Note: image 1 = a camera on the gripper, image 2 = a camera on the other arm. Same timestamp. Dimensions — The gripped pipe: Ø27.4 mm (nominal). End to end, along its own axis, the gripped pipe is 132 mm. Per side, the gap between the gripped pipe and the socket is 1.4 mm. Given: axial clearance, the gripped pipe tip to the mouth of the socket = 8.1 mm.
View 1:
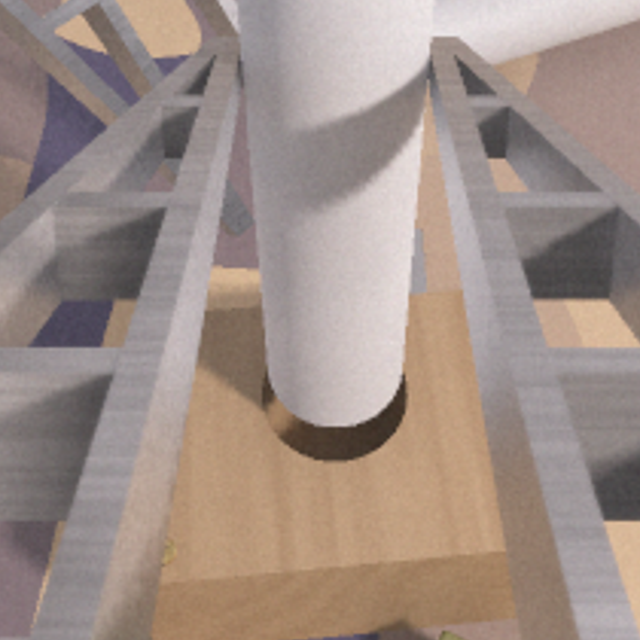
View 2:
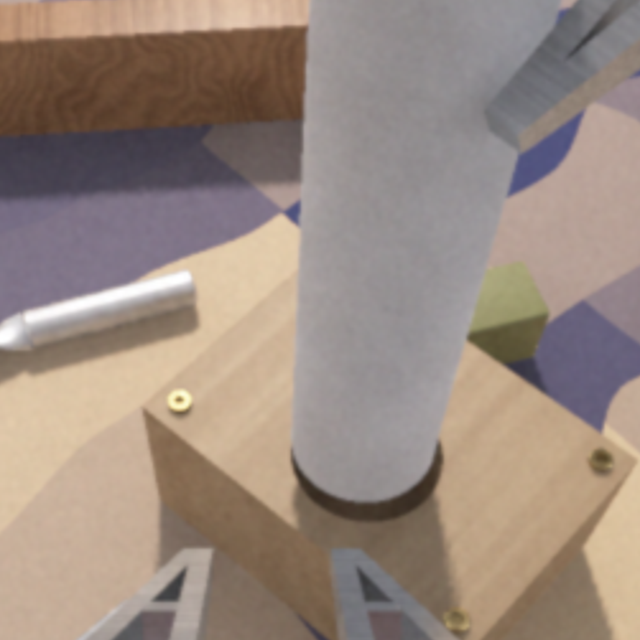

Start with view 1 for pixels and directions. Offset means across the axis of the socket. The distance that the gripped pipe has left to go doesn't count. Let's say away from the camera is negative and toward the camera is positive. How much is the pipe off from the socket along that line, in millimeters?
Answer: -2 mm
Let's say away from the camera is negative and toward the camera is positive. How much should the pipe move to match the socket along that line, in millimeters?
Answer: +2 mm
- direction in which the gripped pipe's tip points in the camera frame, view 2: [-0.01, 0.42, 0.91]
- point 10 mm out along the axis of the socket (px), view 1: (334, 368)
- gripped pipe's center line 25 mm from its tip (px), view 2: (375, 360)
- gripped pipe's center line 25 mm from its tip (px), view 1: (335, 297)
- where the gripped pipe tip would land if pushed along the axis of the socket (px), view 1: (335, 383)
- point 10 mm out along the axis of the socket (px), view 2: (371, 427)
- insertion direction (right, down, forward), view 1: [0.00, 0.69, 0.73]
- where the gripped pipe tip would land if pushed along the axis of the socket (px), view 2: (359, 460)
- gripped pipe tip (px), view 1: (335, 363)
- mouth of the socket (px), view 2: (366, 454)
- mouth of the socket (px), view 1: (334, 391)
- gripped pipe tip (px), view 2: (363, 438)
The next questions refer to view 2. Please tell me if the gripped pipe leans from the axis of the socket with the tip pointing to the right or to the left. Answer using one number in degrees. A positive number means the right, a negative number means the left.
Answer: 0
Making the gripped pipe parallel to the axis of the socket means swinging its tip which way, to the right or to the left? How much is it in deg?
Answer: 0 degrees
